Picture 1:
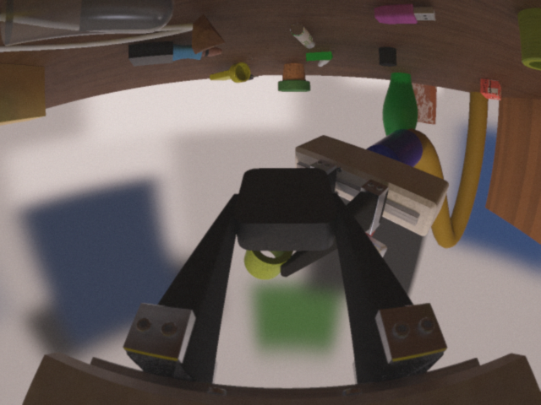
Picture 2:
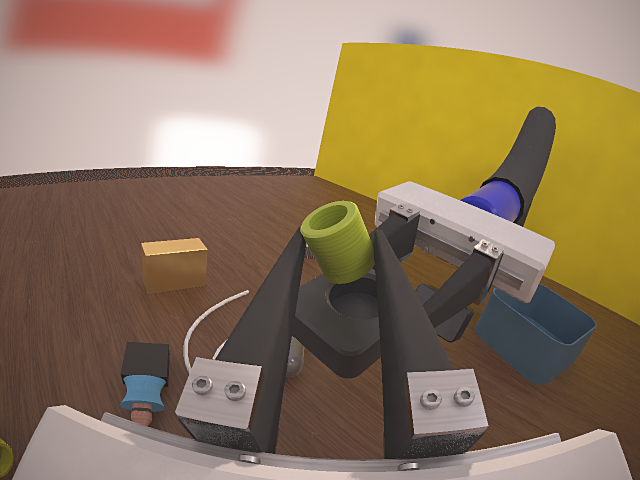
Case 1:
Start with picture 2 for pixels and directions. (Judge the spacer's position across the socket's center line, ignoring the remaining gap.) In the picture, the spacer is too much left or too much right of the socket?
Too much left
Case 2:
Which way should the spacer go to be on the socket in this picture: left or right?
right
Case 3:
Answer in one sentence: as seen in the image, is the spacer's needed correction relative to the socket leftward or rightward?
Its needed correction is rightward.
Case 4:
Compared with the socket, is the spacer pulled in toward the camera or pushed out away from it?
Pushed out
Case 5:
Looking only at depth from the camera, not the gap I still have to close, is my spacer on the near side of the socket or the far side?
It's on the far side.
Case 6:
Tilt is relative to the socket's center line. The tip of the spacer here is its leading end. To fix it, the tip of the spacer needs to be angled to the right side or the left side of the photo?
It needs to be angled to the left side.
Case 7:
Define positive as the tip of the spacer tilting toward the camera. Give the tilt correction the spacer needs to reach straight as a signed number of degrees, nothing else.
3.2
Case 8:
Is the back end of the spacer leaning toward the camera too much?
Yes
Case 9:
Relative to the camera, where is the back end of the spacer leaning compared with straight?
Toward the camera
